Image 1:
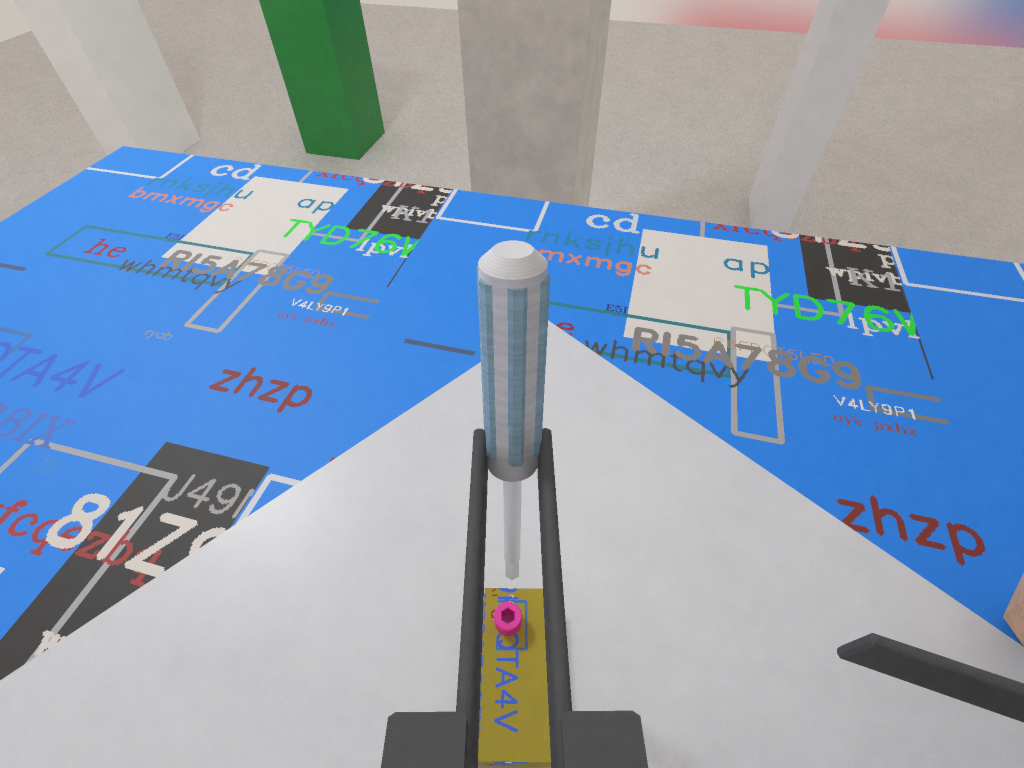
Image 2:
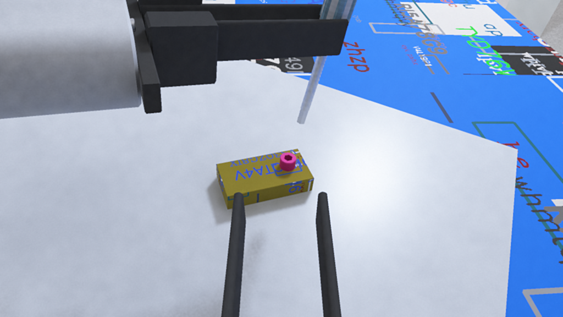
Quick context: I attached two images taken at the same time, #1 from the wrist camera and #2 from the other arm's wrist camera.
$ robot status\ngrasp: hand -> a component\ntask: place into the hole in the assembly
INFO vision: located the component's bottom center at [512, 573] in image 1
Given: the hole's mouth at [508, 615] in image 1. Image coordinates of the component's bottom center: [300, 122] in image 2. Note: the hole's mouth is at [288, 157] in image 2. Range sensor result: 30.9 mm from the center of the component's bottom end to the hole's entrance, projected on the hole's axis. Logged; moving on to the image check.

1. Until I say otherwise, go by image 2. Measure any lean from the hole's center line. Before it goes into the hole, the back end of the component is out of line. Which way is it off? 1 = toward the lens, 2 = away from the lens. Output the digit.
2

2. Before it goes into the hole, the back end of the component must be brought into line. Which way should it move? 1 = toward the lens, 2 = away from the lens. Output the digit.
1

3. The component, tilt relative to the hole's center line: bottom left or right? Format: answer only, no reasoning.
left

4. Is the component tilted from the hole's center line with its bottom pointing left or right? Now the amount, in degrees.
9° left
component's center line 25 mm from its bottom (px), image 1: [512, 531]
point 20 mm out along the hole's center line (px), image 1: [507, 597]
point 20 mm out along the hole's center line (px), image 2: [290, 134]
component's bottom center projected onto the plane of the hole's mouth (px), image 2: [295, 158]
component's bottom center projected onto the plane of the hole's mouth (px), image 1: [512, 603]

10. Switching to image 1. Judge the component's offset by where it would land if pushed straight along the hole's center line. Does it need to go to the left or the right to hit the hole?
left

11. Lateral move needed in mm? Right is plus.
-2.1 mm
